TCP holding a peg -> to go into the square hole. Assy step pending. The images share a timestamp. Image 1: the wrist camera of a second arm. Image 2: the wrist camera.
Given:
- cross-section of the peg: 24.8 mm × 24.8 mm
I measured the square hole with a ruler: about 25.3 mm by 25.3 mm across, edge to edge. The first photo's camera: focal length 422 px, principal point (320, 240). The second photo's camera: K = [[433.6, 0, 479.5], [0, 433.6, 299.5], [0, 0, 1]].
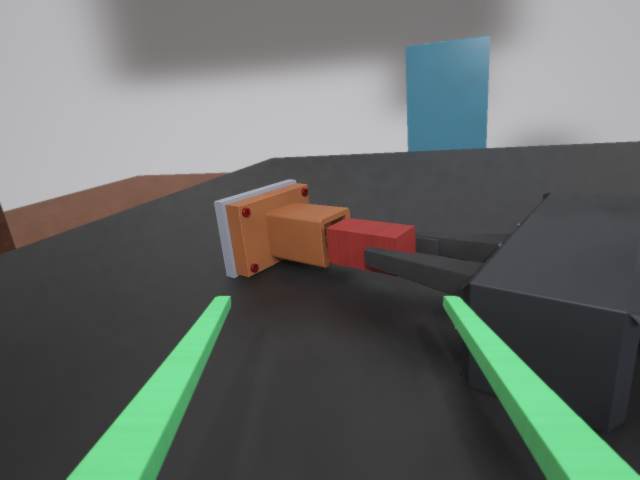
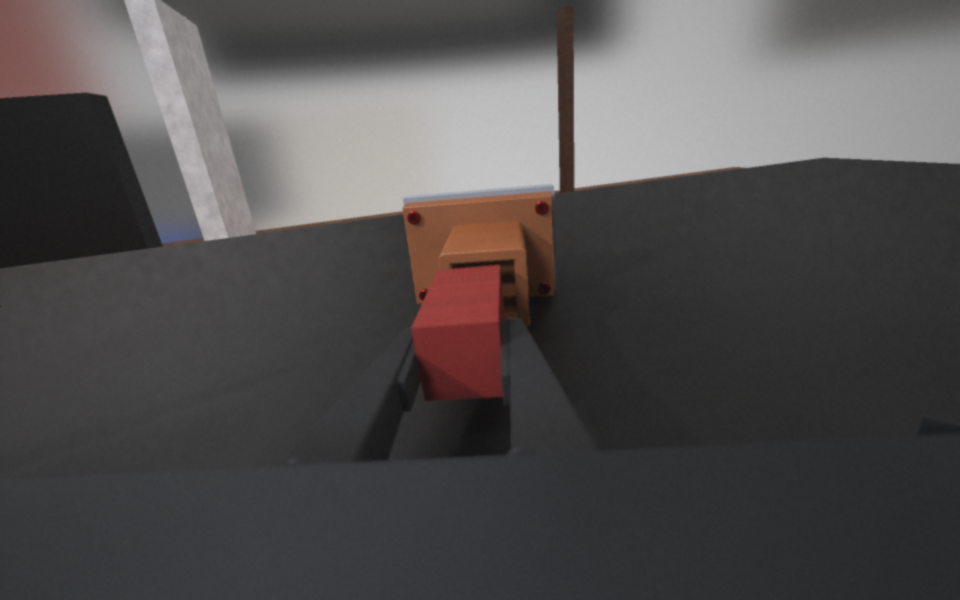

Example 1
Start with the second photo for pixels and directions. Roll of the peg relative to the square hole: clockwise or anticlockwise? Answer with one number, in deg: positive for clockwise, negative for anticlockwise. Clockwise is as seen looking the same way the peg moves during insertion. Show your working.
Across its leading end, its midline runs from (441, 299) to (502, 294)
Matched to the square hole, that would run from (441, 298) to (502, 294)
So it's rolled about 1° anticlockwise
Answer: -1
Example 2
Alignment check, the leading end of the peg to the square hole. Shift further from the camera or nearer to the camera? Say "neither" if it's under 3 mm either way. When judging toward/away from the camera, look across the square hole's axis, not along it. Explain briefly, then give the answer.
The second photo: leading end at (471, 296), square hole at (485, 292)
The first photo: leading end at (338, 239), square hole at (337, 237)
Let g be the gap along the axis, d the offset away from the second photo's camera, and s the offset to the right in the second photo
s ≈ -5.1 mm
In the second photo it looks 2.3 mm out along the axis: 0.37 g + 0.93 d + 0.04 s = 2.3
In the first photo it looks 0.9 mm out along the axis: 0.82 g + 0.1 d + 0.57 s = 0.9
Solving: g = 4.5 mm, d = 0.9 mm
Answer: neither
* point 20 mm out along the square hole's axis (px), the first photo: (361, 241)
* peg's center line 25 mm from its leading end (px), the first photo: (369, 244)
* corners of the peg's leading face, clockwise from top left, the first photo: (325, 228), (346, 217), (349, 250), (329, 262)
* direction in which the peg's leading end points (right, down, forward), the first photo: [-0.78, -0.13, 0.61]
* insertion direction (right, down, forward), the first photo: [-0.78, -0.13, 0.61]
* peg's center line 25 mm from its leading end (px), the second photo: (467, 323)
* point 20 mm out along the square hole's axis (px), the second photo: (483, 312)
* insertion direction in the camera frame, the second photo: [0.05, -0.38, 0.92]
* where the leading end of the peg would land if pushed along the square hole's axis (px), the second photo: (472, 292)
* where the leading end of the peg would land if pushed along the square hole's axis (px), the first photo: (332, 239)
